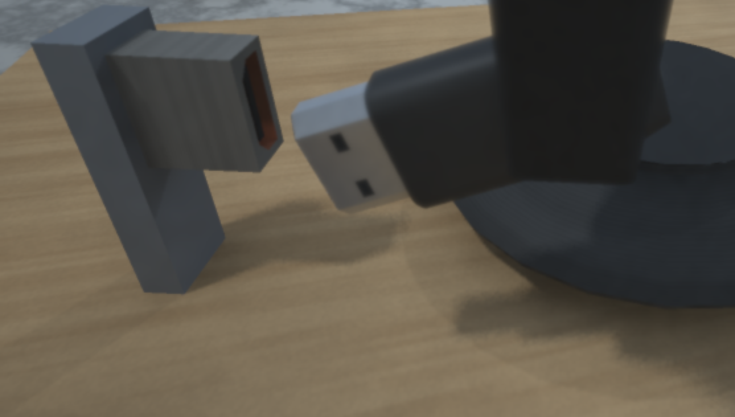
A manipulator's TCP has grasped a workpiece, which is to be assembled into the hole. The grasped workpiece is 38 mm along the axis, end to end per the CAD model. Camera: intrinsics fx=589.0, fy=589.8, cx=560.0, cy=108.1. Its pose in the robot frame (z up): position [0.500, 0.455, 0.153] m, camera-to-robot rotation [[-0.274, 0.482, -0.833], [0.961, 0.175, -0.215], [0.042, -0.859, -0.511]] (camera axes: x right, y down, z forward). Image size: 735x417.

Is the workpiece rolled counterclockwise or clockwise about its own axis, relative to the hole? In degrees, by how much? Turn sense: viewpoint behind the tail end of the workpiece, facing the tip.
Clockwise, 2 degrees
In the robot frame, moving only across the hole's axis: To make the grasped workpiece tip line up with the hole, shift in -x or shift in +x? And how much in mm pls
-x, 15.5 mm
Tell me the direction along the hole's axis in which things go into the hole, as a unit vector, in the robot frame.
[0.25, -0.97, 0.00]
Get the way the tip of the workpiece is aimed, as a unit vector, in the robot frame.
[0.34, -0.89, -0.32]
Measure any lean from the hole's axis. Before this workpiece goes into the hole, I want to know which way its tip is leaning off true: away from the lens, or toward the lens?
Away from the lens
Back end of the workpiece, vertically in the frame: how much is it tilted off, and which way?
19°, up
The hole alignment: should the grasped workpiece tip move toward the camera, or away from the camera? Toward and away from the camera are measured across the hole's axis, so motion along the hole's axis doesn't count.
Away
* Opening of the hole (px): (259, 104)
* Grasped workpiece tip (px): (321, 165)
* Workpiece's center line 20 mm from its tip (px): (492, 115)
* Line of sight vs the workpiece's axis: 63 degrees
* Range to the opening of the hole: 9.1 cm
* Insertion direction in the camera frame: [-1.00, -0.05, 0.00]
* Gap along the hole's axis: 14.8 mm
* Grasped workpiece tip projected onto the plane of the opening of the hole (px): (188, 158)
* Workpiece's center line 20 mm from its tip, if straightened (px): (501, 173)
